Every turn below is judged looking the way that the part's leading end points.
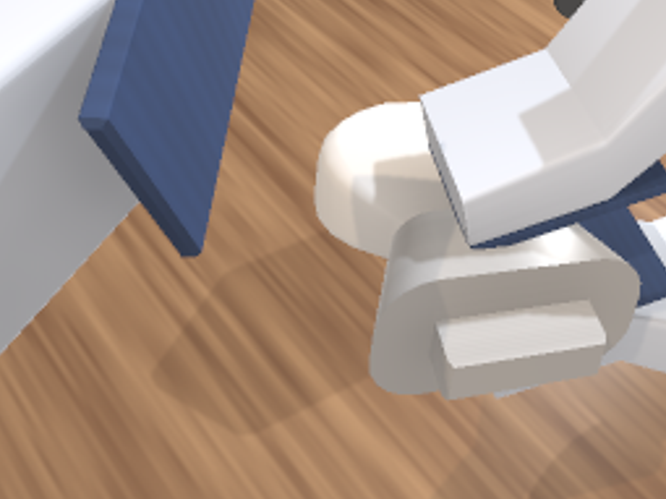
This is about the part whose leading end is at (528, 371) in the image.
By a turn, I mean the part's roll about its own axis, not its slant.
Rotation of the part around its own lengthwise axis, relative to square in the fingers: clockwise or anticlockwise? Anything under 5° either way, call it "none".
Anticlockwise
